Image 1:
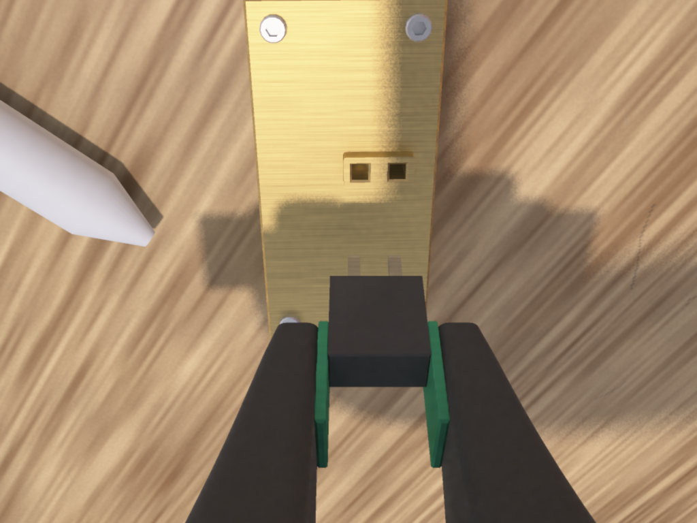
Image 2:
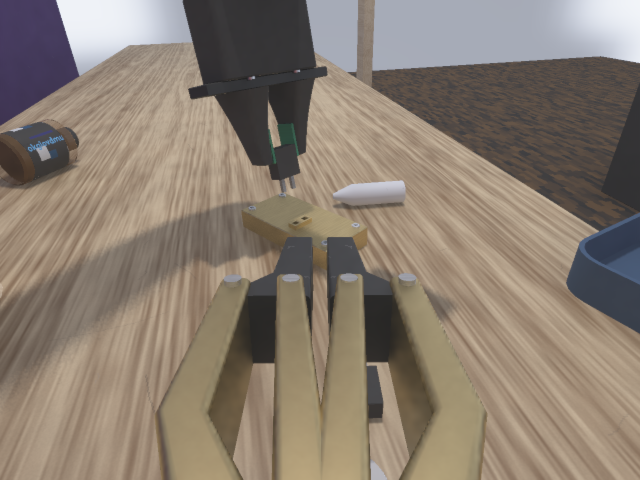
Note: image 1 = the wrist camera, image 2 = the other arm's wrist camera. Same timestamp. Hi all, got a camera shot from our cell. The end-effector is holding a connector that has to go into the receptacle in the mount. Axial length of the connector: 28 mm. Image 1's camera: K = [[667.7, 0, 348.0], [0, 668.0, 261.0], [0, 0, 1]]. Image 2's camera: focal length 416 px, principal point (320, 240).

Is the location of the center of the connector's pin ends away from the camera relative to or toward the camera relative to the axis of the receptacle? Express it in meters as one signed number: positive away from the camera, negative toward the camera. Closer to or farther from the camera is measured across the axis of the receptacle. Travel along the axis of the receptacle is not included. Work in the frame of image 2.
0.0097
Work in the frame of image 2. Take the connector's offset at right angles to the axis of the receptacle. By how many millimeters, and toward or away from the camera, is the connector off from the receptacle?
9.7 mm away from the camera.
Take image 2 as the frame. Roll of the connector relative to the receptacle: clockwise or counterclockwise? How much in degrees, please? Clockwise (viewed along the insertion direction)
0 degrees
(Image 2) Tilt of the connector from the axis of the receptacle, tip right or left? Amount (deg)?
7 degrees right
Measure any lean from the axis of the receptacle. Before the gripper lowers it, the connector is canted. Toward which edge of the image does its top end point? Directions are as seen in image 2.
Left
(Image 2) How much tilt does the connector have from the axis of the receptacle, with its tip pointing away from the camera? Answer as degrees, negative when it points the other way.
-11
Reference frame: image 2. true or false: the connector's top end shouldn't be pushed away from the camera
true
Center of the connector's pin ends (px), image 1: (374, 259)
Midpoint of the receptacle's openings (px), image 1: (379, 172)
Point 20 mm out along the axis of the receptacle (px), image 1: (386, 214)
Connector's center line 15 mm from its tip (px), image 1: (376, 315)
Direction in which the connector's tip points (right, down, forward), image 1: [0.00, -0.69, 0.73]
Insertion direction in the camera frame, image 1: [-0.03, -0.50, 0.86]
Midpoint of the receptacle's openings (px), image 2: (300, 220)
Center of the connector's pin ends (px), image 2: (288, 190)
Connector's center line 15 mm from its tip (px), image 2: (284, 167)
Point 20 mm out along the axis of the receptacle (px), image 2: (298, 191)
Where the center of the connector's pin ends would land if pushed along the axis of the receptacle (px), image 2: (290, 213)
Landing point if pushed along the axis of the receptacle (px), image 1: (369, 220)
